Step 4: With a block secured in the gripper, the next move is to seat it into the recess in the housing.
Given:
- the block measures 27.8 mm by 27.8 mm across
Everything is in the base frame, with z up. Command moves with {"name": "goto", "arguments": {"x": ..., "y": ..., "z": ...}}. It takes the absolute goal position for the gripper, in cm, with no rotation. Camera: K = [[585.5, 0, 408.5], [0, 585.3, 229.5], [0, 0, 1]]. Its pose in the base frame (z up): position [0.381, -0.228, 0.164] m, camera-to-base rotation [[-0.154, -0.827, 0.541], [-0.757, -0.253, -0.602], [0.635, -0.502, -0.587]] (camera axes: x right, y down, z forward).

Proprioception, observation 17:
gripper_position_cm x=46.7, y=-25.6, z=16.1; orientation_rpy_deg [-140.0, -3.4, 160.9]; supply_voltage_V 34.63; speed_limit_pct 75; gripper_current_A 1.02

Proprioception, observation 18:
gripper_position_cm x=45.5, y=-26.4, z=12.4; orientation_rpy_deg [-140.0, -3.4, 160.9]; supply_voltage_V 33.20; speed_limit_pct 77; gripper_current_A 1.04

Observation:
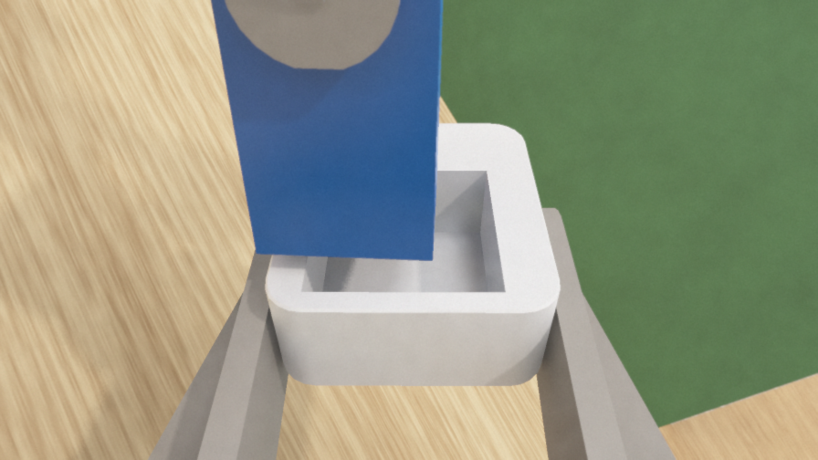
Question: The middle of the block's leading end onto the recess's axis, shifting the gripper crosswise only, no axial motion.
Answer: {"name": "goto", "arguments": {"x": 45.3, "y": -27.0, "z": 12.9}}

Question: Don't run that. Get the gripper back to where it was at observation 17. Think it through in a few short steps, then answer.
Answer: Now at x=45.5, y=-26.4, z=12.4
Move by x=1.2, y=0.8, z=3.7
x: 45.5 + 1.2 = 46.7
y: -26.4 + 0.8 = -25.6
z: 12.4 + 3.7 = 16.1
Answer: {"name": "goto", "arguments": {"x": 46.7, "y": -25.6, "z": 16.1}}

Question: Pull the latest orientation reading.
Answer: [-140.0, -3.4, 160.9]
